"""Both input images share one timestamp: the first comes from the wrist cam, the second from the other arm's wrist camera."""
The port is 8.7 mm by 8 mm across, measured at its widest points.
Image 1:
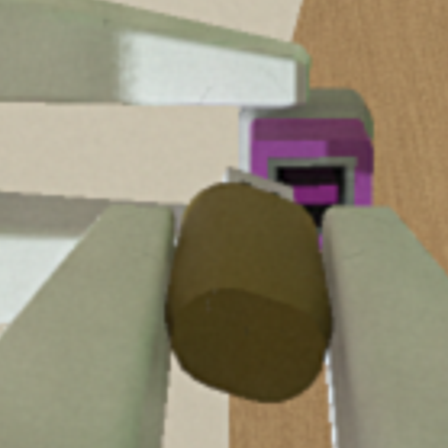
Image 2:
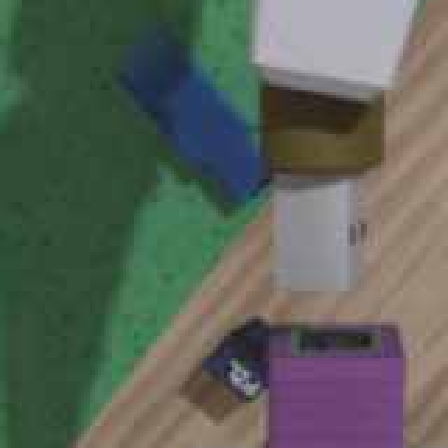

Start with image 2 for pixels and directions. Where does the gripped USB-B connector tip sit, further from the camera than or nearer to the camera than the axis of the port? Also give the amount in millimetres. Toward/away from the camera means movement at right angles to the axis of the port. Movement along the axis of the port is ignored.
Nearer, 7.6 mm
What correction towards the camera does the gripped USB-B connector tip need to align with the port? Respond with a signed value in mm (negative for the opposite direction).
-7.6
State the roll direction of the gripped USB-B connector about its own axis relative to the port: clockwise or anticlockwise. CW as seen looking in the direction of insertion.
Clockwise
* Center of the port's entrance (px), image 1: x=311, y=196
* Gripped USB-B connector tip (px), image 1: x=249, y=204
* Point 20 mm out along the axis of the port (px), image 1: x=320, y=246
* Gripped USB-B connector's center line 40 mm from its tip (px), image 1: x=248, y=335
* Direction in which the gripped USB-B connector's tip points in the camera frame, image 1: [0.02, -0.08, 1.00]
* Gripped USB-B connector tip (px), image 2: x=323, y=286
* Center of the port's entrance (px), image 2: x=335, y=340
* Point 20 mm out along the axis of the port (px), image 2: x=335, y=158
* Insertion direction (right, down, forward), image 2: [0.00, 0.99, 0.15]
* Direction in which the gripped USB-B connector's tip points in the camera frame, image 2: [0.00, 0.99, 0.15]
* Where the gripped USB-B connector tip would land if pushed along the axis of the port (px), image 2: x=323, y=359
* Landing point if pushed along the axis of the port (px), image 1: x=249, y=187
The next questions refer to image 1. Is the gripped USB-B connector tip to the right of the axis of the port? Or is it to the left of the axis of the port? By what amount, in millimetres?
Left, 7.5 mm
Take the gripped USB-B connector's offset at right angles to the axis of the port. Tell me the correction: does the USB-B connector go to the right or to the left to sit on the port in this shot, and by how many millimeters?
To the right, 7.5 millimeters
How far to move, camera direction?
2.0 mm away from the camera.
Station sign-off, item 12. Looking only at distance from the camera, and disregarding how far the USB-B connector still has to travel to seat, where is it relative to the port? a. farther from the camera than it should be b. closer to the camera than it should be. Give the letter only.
b
